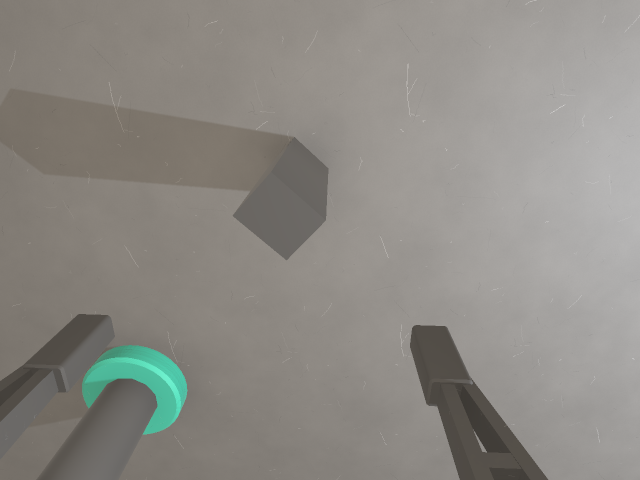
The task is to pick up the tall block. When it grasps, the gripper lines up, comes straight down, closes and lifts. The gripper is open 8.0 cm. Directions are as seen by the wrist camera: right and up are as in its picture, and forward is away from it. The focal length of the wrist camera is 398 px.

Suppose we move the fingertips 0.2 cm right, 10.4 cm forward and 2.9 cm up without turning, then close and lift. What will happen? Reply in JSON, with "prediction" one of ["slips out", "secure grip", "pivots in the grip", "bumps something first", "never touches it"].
{"prediction": "slips out"}
